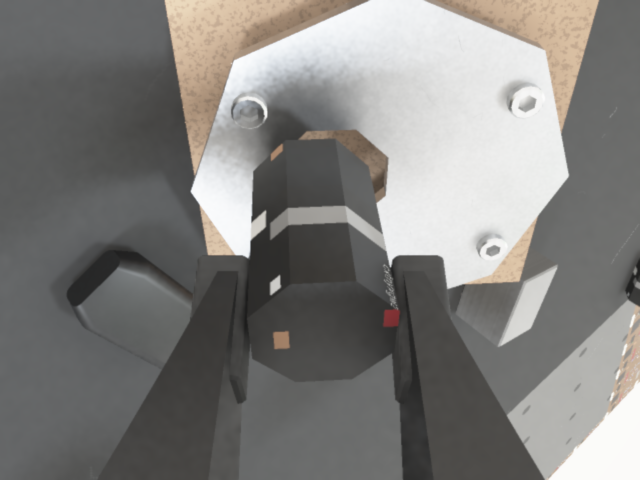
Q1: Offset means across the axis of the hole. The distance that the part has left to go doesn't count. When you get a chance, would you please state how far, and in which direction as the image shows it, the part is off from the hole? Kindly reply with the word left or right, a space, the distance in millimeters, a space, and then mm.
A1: left 4.2 mm
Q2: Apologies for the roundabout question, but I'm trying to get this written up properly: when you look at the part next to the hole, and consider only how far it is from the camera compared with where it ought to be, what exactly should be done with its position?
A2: Move it farther from the camera
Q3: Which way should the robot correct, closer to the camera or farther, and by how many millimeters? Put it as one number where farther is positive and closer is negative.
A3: +3.1 mm
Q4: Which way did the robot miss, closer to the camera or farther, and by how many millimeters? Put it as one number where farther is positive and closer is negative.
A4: -3.1 mm
